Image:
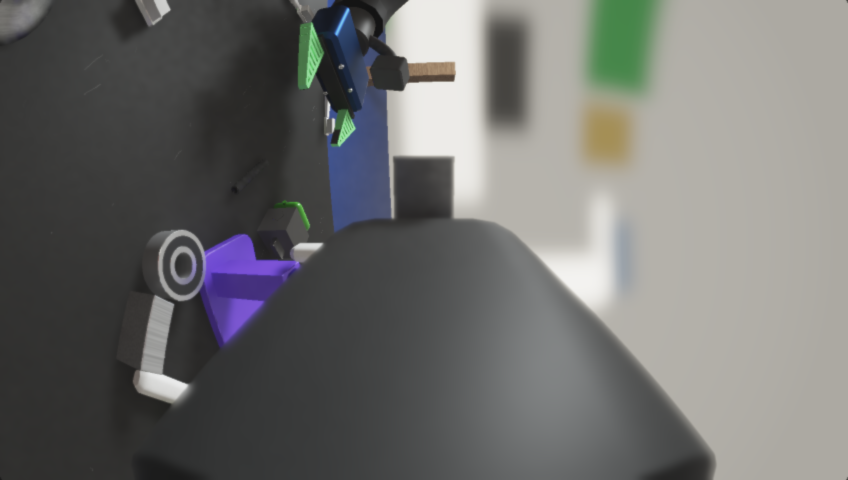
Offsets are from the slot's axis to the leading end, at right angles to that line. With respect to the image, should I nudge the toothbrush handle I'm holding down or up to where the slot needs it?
down
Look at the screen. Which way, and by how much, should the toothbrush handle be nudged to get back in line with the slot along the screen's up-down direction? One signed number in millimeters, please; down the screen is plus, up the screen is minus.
+18.9 mm
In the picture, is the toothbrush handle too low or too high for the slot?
It's too high in the picture.
